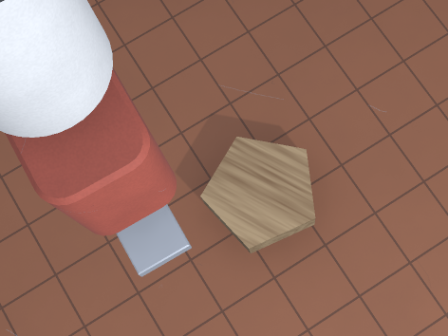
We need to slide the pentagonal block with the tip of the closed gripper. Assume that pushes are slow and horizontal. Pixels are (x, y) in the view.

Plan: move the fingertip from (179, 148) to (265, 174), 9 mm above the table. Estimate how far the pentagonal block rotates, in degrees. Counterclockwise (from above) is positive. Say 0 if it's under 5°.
-27

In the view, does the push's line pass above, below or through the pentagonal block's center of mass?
Above it

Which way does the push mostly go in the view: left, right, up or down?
right
